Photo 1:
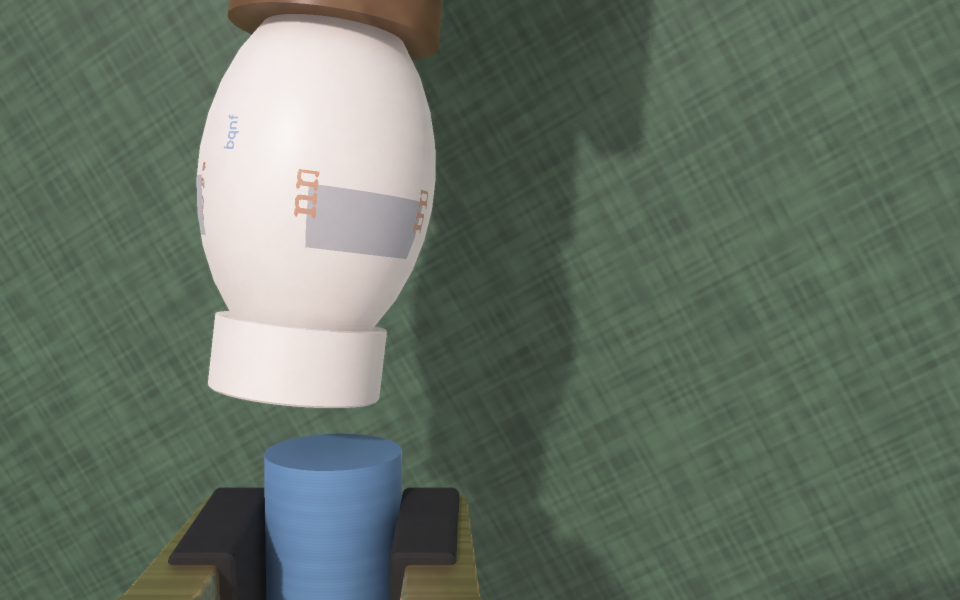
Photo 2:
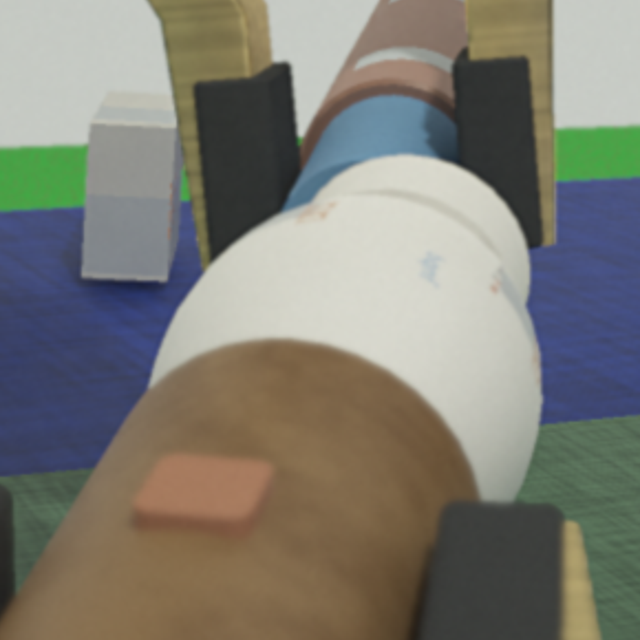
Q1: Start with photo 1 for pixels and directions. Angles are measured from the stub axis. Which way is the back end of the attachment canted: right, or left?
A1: It's canted right.

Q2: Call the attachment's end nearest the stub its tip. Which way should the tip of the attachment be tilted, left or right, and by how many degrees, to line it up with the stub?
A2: Right, 7 degrees

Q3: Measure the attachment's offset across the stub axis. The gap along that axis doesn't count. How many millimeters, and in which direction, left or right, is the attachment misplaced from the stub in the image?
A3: 5.5 mm, left

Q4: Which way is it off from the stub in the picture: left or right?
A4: Left

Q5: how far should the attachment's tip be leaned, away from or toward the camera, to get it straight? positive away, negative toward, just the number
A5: +3°

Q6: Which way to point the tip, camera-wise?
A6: Away from the camera.
